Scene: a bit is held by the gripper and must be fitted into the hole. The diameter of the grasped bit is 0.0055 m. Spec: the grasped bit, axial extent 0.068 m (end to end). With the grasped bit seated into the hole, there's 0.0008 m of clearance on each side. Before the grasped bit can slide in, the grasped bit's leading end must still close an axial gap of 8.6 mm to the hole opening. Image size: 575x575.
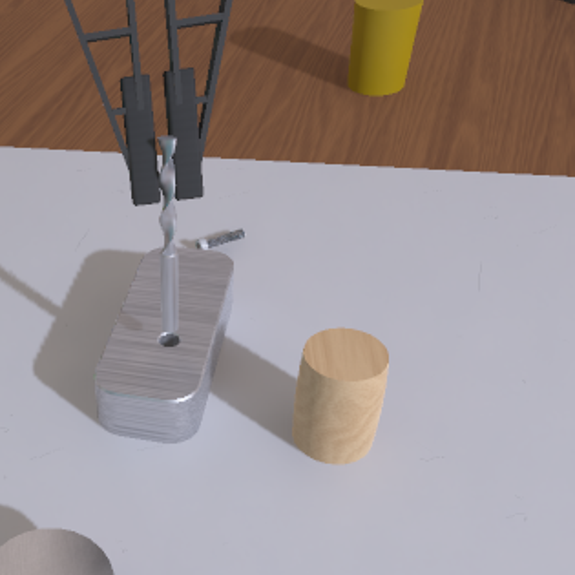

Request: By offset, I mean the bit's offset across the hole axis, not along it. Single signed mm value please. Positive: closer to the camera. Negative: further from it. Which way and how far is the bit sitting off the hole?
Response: 4.8
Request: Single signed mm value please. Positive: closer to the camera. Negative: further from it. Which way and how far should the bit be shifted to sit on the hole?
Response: -4.8
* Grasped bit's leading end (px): x=169, y=329
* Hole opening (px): x=169, y=339
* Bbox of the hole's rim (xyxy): [159, 332, 179, 346]
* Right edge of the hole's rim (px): x=179, y=339
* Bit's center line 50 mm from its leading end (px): x=167, y=196
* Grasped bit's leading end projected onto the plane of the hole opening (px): x=170, y=348
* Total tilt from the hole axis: 0.0°
